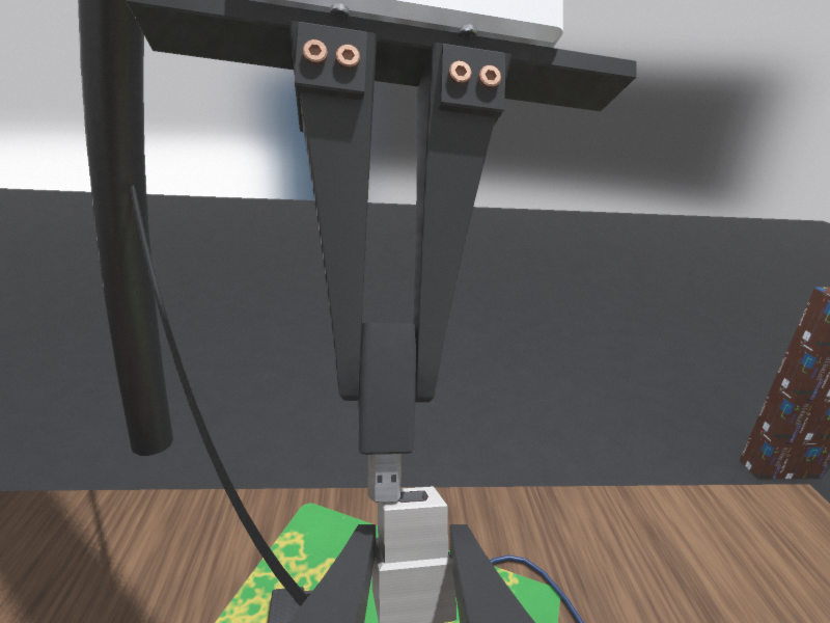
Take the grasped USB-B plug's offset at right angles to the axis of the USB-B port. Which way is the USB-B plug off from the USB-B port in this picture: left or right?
left
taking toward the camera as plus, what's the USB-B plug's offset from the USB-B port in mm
+2.9 mm
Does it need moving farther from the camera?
Yes.
